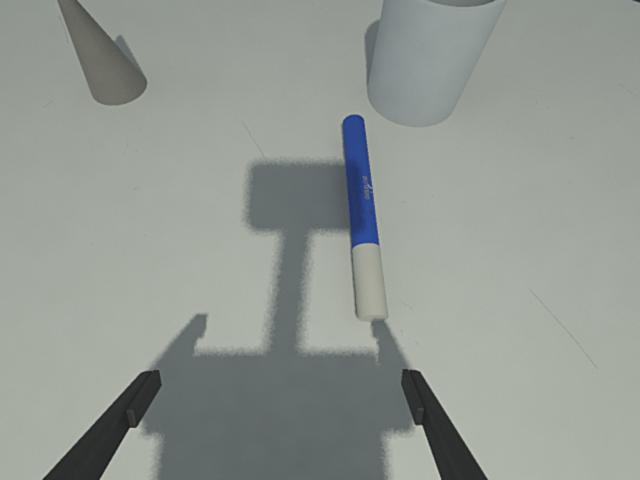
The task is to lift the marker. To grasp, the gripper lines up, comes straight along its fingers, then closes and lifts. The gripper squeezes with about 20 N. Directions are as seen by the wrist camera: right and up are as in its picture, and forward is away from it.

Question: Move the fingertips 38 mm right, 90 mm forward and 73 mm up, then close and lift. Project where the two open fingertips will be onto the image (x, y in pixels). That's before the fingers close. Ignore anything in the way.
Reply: (293, 197) and (425, 199)

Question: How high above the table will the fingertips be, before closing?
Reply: 9 mm

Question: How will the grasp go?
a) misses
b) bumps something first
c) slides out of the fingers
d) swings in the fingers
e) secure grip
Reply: e
